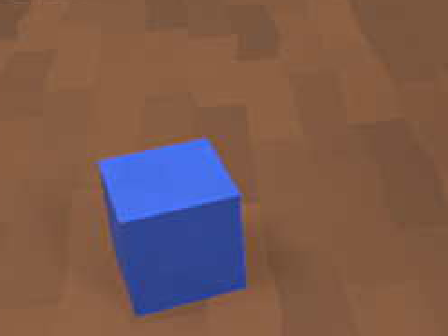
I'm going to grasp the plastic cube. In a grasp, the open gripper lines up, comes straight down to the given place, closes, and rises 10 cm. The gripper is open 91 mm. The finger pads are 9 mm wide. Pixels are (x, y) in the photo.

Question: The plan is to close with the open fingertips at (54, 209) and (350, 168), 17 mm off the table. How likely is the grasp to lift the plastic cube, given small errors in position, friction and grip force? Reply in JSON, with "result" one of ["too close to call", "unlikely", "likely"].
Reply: {"result": "too close to call"}
